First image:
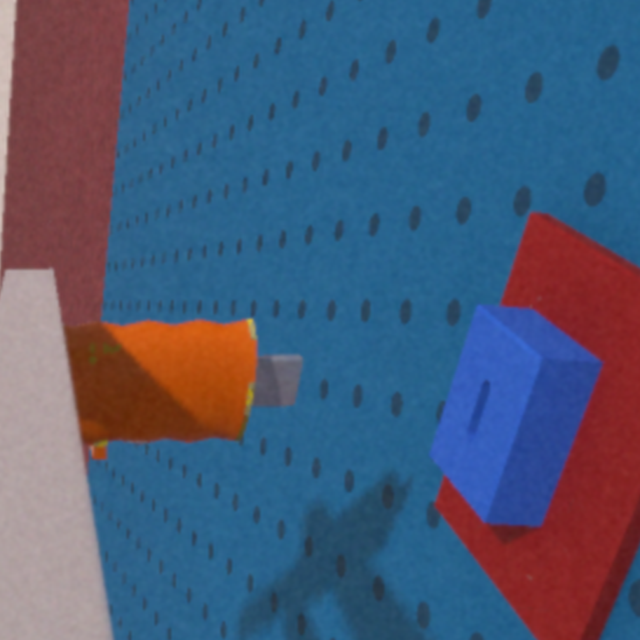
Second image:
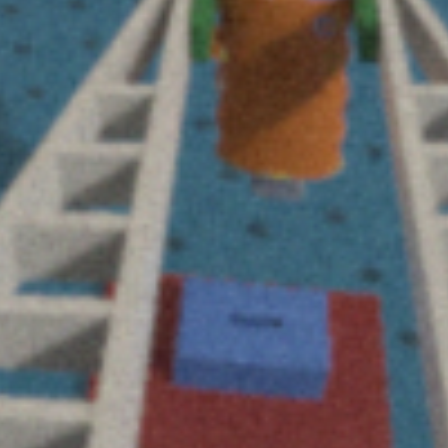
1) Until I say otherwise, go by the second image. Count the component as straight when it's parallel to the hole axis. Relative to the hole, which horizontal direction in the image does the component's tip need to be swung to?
Left
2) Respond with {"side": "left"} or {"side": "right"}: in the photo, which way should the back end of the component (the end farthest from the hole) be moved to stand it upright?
{"side": "right"}
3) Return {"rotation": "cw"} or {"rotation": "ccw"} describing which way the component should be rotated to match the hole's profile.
{"rotation": "ccw"}
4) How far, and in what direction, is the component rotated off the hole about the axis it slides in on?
9 degrees clockwise
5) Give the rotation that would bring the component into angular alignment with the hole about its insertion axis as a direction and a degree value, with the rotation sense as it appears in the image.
anticlockwise 9 deg
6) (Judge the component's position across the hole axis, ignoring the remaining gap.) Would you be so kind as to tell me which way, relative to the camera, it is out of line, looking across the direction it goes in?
Away from the camera
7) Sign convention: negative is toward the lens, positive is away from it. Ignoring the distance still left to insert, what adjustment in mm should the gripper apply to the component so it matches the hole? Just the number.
-4
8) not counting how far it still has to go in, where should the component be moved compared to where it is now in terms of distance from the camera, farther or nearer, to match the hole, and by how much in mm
nearer, 4 mm
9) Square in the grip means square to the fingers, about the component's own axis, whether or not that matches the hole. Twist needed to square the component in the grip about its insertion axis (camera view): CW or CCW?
CCW
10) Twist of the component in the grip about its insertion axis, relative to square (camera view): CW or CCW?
CW
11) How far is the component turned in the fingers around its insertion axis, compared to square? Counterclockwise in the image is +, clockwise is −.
-9°
